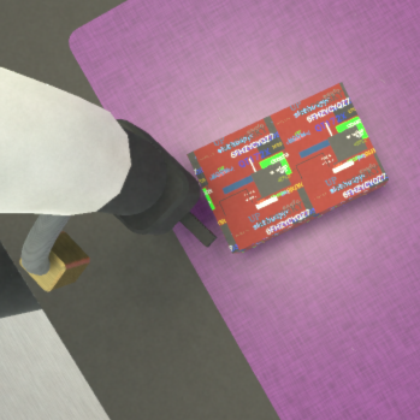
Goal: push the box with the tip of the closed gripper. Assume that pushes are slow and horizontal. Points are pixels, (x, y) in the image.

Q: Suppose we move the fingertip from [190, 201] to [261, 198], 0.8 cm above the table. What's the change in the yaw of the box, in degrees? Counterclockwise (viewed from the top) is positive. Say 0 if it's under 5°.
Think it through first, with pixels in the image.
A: In the image, it goes mostly right.
The center of mass is at [290, 170].
The push's line passes below the center of mass.
Pushing right, below the center of mass, turns it counterclockwise.
Answer: 19
